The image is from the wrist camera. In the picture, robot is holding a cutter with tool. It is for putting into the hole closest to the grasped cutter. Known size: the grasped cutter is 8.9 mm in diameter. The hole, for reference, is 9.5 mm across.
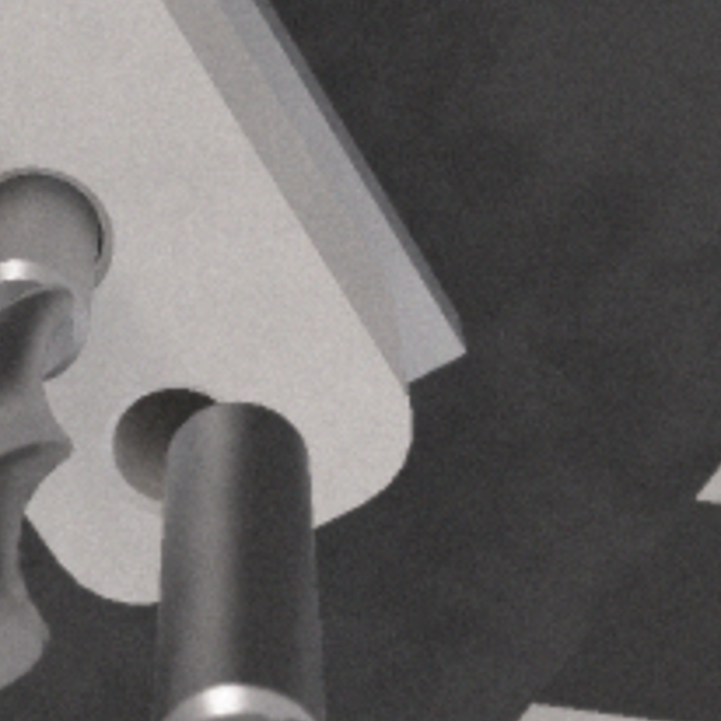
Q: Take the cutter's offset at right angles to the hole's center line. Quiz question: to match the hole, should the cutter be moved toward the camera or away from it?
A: Away from it

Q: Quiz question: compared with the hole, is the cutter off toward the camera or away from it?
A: Toward it

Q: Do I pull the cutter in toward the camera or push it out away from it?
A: Push it out away from the camera, 12.6 mm.

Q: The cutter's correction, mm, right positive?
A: -4.1 mm
